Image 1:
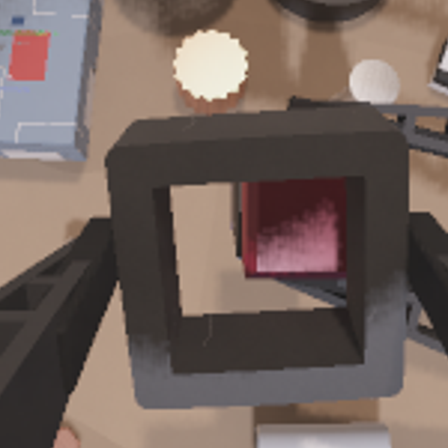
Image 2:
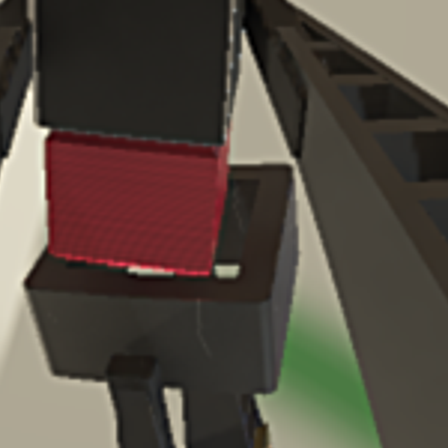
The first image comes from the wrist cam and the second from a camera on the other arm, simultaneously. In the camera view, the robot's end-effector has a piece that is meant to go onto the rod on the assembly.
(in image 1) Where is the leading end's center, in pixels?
(260, 232)
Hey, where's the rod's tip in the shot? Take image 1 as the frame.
(316, 213)
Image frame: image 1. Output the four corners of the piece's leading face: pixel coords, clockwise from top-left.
(126, 120), (380, 105), (380, 335), (151, 347)
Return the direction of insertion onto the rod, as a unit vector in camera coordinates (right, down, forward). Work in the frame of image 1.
[-0.01, -0.19, 0.98]
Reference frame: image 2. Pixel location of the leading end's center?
(168, 222)
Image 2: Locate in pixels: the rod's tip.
(143, 230)
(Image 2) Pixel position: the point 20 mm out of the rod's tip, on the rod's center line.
(141, 321)
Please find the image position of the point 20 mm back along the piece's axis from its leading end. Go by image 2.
(182, 306)
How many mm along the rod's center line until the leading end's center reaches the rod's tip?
4.7 mm
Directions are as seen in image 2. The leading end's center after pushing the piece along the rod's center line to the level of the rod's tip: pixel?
(169, 200)
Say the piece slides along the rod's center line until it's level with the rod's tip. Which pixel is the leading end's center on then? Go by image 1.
(259, 228)
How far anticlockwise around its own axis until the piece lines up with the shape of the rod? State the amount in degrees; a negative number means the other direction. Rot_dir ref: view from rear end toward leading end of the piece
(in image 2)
-4
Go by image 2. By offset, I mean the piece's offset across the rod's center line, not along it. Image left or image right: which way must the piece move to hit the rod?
Image left
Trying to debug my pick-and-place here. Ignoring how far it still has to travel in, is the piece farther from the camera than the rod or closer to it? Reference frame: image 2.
Farther
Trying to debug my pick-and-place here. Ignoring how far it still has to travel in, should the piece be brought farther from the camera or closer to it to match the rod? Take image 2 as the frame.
Closer
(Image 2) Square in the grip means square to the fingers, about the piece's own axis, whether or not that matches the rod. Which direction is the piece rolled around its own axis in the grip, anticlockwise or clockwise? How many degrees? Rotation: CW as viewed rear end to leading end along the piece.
Anticlockwise, 2°
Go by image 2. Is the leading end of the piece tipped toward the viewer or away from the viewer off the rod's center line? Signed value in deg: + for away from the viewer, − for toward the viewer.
0
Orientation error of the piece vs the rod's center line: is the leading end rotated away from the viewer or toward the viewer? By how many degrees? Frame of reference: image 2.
0°
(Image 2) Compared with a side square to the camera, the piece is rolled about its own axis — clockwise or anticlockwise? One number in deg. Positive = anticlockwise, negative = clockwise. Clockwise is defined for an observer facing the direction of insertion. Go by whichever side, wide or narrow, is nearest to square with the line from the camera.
19
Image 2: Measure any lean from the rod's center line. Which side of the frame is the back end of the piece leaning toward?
Right
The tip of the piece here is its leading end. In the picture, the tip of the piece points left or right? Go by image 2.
left
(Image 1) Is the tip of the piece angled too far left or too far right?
Too far right
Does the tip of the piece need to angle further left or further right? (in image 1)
Further left
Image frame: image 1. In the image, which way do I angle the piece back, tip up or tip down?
Tip down
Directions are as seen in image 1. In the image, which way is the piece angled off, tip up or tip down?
Tip up
